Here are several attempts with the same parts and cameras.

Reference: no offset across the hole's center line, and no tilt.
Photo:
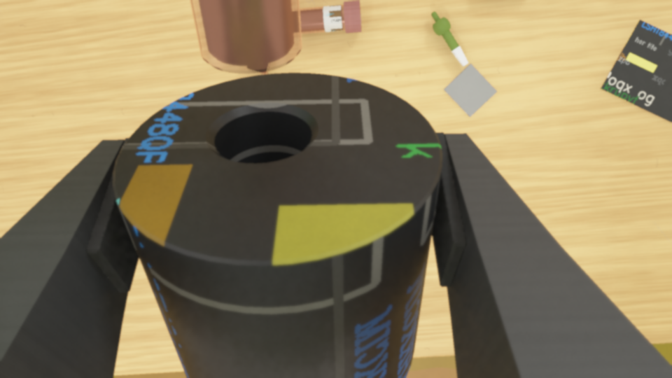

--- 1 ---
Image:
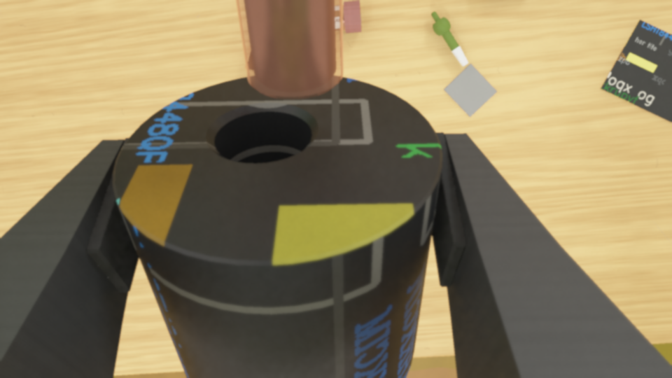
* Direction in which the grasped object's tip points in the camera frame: [0.02, 0.77, 0.63]

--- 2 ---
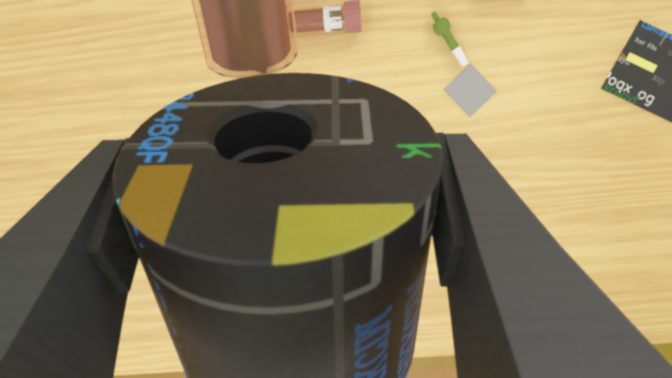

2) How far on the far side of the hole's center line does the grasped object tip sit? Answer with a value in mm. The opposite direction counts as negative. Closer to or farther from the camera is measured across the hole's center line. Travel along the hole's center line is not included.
6.3
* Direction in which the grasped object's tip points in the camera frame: [0.07, 0.80, 0.60]

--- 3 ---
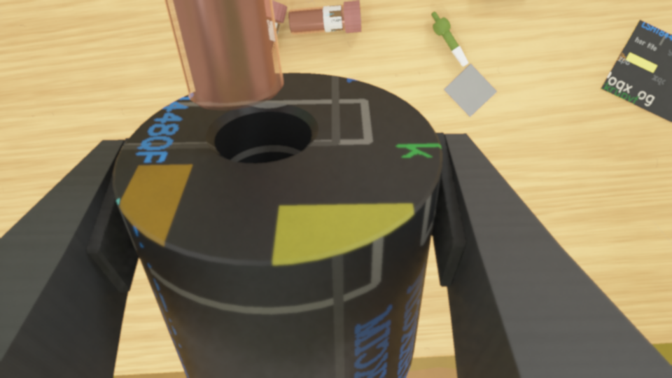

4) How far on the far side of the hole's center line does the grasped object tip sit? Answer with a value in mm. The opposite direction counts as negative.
1.5
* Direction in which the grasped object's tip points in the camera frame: [0.08, 0.84, 0.54]

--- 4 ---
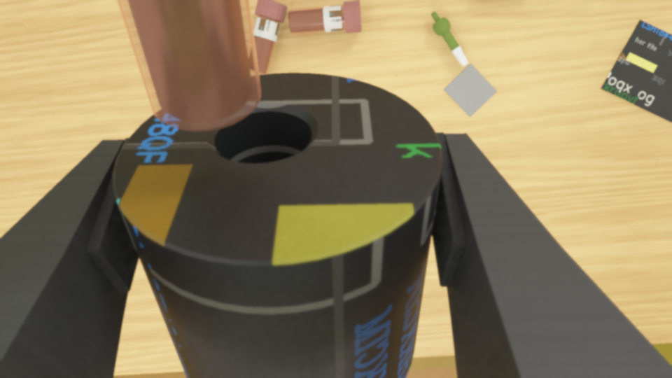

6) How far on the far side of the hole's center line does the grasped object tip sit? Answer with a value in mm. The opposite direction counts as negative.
-9.0
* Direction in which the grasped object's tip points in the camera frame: [0.01, 0.72, 0.69]

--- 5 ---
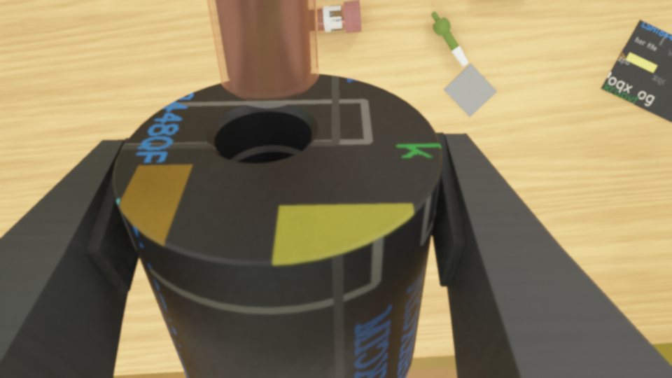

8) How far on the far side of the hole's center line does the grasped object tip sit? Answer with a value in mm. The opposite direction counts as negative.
-1.3
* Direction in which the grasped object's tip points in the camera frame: [0.01, 0.78, 0.63]

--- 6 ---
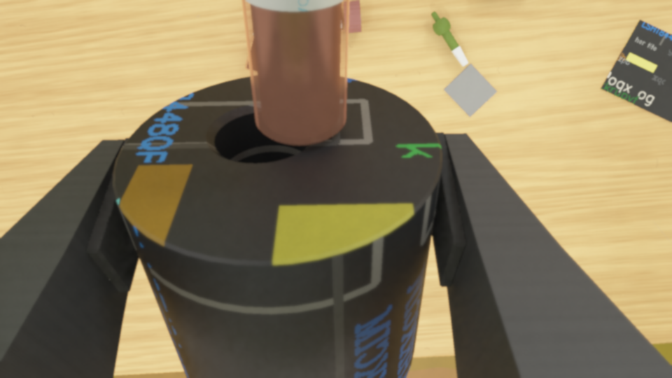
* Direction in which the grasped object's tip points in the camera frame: [-0.01, 0.75, 0.66]

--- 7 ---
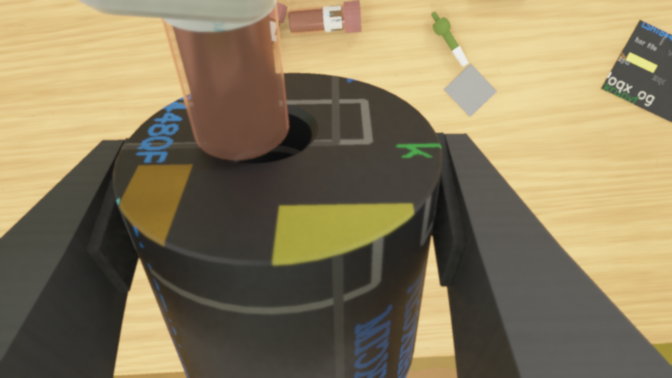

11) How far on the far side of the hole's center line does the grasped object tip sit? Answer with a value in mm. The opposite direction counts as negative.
-2.5
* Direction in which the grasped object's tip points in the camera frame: [0.01, 0.69, 0.72]
